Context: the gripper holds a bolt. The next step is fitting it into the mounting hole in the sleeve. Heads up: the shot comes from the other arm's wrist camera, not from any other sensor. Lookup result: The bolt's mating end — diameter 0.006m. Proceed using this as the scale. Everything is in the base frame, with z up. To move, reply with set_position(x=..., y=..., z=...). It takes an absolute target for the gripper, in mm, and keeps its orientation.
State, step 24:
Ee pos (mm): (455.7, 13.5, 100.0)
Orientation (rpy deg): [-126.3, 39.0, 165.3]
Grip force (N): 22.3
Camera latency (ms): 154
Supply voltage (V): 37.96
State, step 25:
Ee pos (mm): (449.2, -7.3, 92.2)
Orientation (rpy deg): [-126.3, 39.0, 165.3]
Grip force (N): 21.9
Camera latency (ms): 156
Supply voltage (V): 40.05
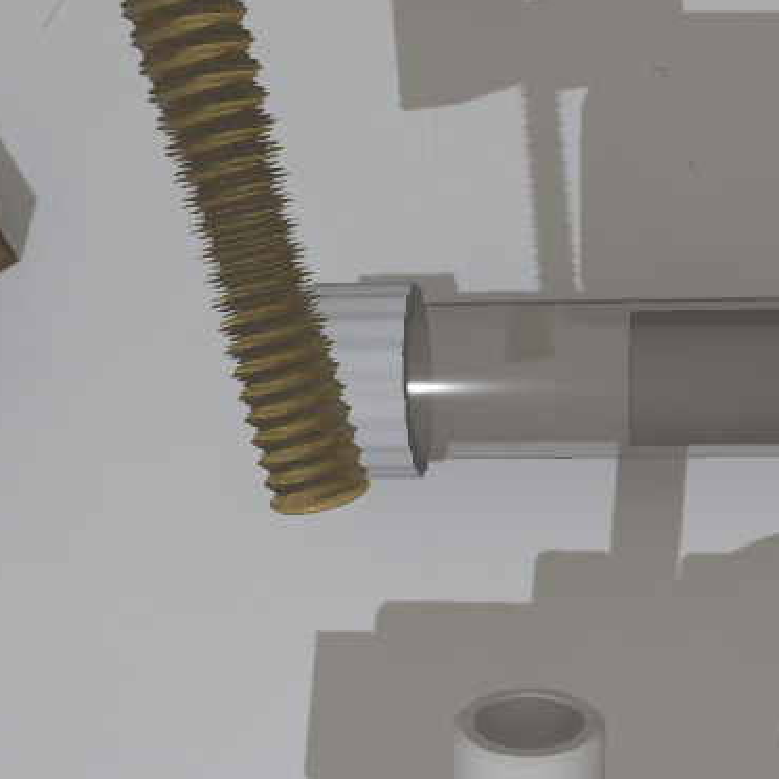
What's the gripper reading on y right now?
-7.3 mm
